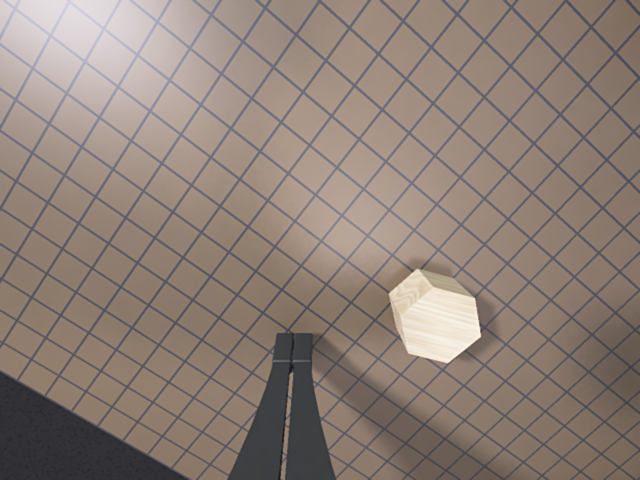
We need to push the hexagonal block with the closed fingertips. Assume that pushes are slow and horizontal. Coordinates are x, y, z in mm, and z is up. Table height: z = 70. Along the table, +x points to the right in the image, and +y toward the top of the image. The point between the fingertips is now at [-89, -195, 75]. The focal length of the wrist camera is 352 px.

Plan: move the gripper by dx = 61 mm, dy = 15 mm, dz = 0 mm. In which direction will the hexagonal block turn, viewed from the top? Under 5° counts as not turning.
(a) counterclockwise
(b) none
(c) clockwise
b

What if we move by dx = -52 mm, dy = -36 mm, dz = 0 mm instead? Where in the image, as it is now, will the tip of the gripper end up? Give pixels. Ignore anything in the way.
[195, 401]
